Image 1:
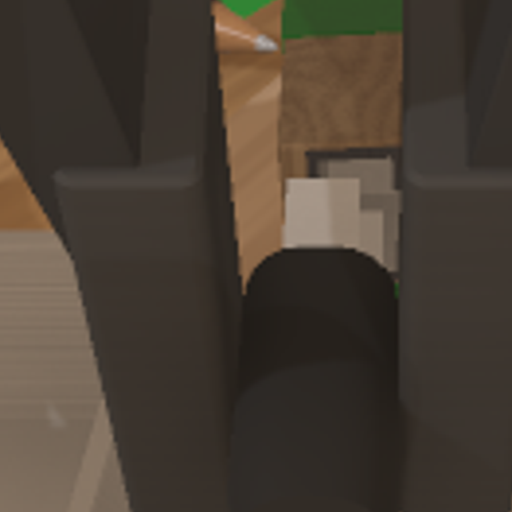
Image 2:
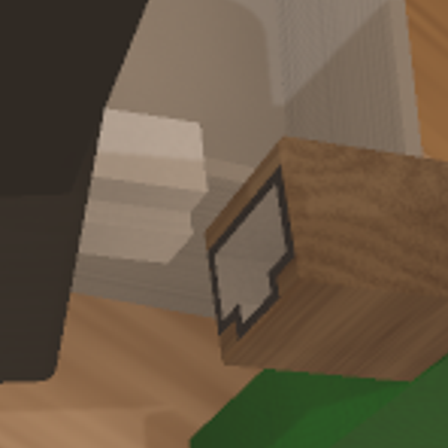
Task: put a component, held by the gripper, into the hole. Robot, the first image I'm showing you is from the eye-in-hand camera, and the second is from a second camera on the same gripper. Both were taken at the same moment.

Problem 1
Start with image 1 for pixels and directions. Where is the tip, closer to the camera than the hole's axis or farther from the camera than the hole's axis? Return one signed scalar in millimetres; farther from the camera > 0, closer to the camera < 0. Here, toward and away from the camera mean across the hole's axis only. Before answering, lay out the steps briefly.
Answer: Image 1: tip at (325, 235), hole at (358, 217)
Image 2: tip at (176, 194), hole at (248, 254)
Let g be the gap along the axis, d the offset away from image 1's camera, and s the offset to the right in image 1
s ≈ -3.2 mm
In image 1 it looks 1.6 mm out along the axis: 0.5 g + 0.87 d + 0.02 s = 1.6
In image 2 it looks 7.2 mm out along the axis: 0.88 g + 0.41 d - 0.23 s = 7.2
Solving: g = 8.8 mm, d = -3.2 mm
Final answer: -3.2
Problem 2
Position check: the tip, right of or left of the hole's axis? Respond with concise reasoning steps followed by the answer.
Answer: Tip at (325, 235), hole at (358, 217)
Gap along the axis ≈ 8.9 mm
Pushed straight in, it lands at (326, 186)
Its miss has a component of 32.8 px left
Scale that way ≈ 10.22 px/mm
Offset = 32.8 / 10.22 = 3.2 mm
Final answer: left
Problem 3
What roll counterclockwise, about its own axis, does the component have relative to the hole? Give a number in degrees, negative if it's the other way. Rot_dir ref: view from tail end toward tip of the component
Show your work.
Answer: Across its tip, its midline runs from (278, 235) to (371, 235)
Matched to the hole, that would run from (278, 237) to (371, 232)
So it's rolled about 3° clockwise
Final answer: -3
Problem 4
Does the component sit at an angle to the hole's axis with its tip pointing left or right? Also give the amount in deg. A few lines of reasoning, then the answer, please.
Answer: Tip at (325, 235)
30 mm back along its center line: (318, 429)
If it were straight, that would be at (318, 429)
The difference has a component of 0.0 px right
At about 12.04 px/mm, that's 0.0 / 12.04 = 0.0 mm
Its tail end leans asin(0.0 / 30) = 0° that way
Final answer: 0 degrees
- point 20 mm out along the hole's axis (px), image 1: (357, 333)
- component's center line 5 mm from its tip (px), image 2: (125, 187)
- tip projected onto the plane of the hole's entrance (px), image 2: (262, 205)
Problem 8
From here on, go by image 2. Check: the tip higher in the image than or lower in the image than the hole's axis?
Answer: higher
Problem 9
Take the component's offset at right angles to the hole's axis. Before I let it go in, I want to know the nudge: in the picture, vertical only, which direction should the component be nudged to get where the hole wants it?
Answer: Down
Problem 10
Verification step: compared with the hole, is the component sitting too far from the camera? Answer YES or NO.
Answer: NO
